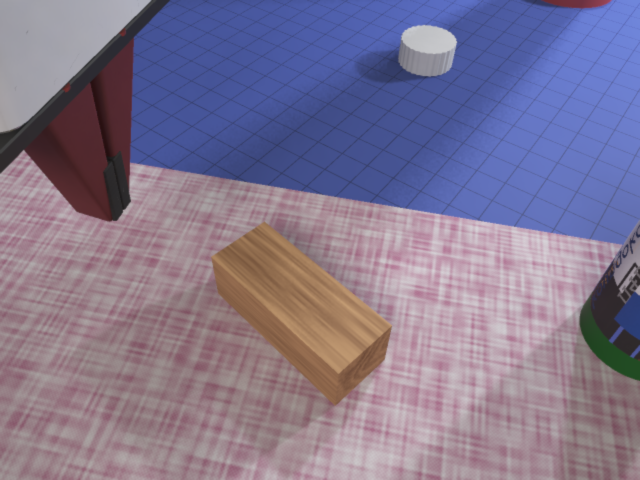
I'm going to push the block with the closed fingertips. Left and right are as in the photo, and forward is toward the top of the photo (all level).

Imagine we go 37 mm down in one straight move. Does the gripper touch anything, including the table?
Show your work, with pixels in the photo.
Path of the gripper's tip: (103, 205) to (124, 261)
Height above the table: 74 mm to 37 mm
Nothing is in the way.
Answer: No.
